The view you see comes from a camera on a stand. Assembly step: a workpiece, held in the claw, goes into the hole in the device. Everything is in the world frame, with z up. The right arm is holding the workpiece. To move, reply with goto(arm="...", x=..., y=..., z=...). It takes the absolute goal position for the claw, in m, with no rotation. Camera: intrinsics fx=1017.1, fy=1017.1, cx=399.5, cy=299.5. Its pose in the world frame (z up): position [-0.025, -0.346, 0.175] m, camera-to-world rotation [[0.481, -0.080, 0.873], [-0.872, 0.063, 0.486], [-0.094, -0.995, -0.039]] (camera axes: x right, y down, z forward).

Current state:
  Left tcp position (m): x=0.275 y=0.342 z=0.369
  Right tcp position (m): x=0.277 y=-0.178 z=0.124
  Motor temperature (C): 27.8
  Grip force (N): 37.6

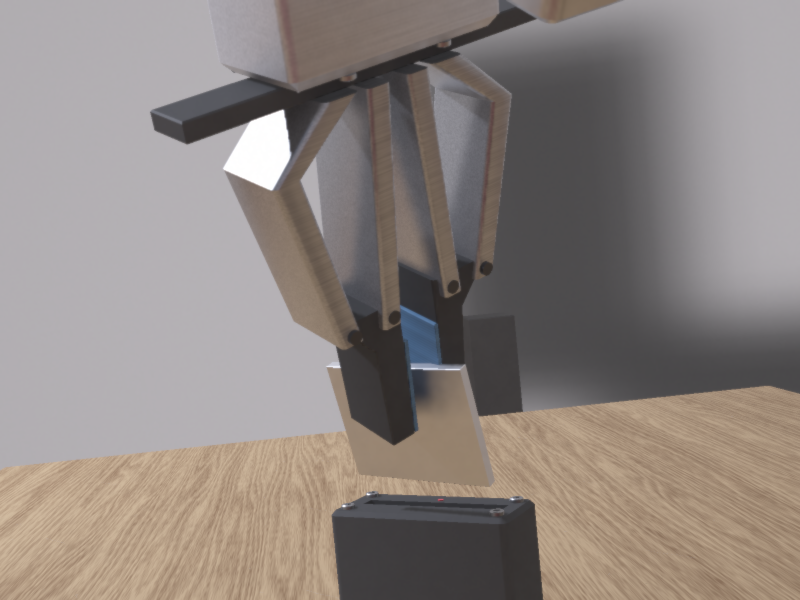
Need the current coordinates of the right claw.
x=0.277 y=-0.178 z=0.124

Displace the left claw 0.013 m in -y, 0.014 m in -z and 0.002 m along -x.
goto(arm="left", x=0.273, y=0.329, z=0.355)

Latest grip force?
37.6 N
